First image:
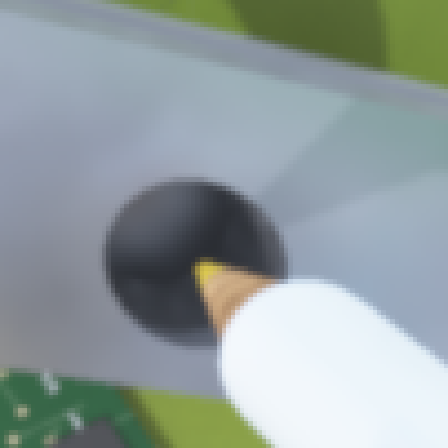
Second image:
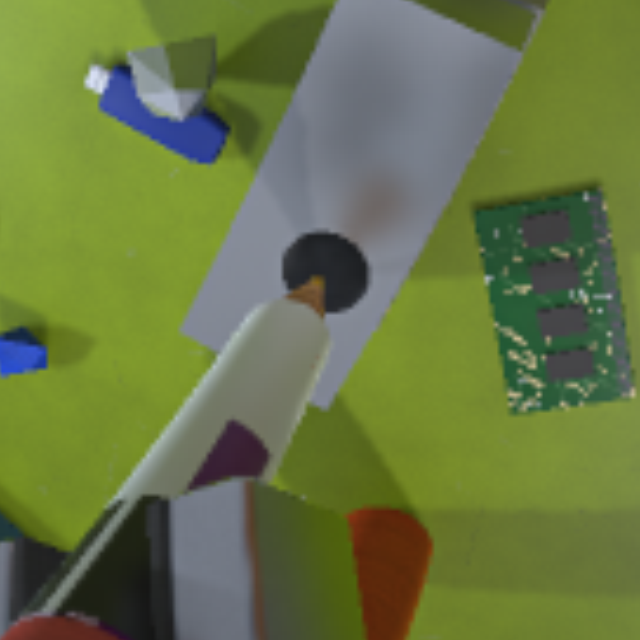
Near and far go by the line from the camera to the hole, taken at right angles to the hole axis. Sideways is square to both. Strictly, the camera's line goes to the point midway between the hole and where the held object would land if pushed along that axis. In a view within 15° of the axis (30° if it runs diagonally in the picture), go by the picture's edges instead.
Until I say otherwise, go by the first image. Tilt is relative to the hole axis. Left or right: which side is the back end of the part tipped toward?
Right
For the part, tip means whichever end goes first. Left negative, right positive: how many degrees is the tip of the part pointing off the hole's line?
-6°
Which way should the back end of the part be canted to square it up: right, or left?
It should be canted left.
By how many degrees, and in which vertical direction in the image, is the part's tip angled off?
5° up
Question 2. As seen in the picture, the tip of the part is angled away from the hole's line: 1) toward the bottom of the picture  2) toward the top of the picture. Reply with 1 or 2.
2
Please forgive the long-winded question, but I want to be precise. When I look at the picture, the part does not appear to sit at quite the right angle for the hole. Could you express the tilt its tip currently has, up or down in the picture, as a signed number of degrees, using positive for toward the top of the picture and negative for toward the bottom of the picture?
+5°
